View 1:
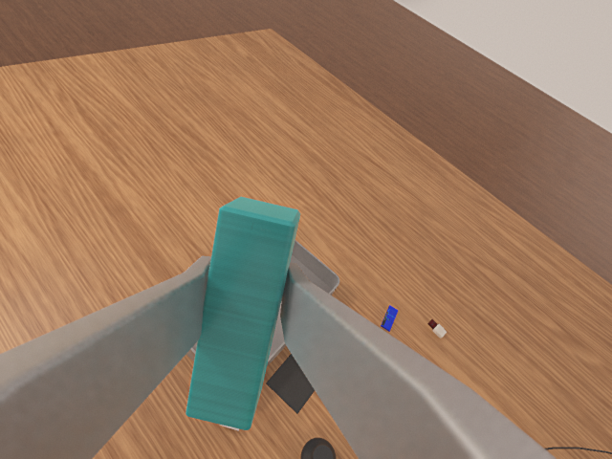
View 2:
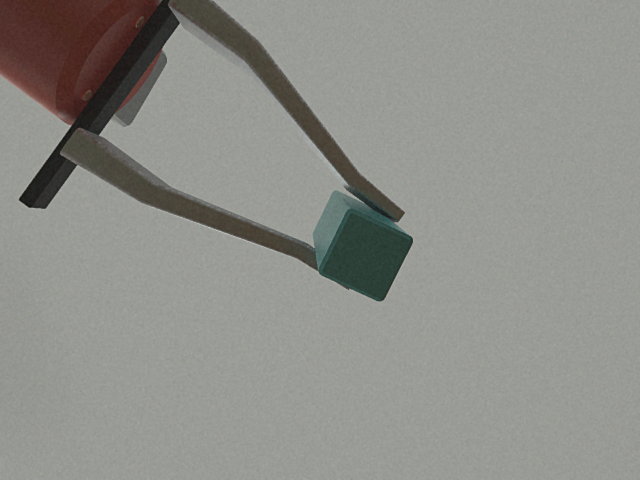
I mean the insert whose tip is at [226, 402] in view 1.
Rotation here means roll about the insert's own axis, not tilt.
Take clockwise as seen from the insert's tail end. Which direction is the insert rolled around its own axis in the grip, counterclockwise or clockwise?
clockwise
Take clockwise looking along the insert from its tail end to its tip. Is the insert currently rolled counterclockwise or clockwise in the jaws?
clockwise
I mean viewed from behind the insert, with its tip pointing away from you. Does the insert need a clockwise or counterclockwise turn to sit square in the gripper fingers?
counterclockwise
